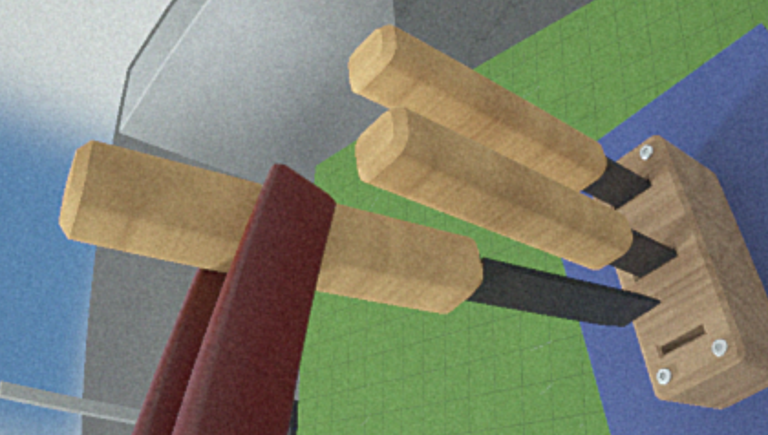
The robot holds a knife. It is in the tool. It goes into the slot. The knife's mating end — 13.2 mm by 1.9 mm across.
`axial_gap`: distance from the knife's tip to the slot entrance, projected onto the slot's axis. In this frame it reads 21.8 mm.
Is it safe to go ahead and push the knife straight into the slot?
No. Swing the knife's back end 5° toward the top of the picture and 6° to the near side, pivoting on its leading end. Shift the knife 3 mm toward the bottom of the picture and 1 mm to the far side. Then push it straight in.

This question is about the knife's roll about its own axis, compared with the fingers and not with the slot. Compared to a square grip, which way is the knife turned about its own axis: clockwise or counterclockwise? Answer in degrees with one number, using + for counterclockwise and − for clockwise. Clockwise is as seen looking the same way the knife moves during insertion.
0

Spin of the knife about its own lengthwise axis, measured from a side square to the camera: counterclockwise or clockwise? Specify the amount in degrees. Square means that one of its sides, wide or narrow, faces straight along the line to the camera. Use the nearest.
counterclockwise, 36°

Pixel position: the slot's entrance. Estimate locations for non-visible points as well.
(681, 339)

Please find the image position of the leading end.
(641, 313)

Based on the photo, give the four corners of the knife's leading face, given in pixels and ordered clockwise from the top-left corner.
(623, 323), (660, 299), (661, 303), (624, 327)

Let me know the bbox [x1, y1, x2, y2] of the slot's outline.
[658, 323, 704, 355]

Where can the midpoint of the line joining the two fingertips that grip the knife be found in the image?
(273, 213)

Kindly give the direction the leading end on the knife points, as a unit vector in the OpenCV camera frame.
[0.75, 0.21, 0.63]

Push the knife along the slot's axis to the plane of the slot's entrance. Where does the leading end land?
(686, 328)
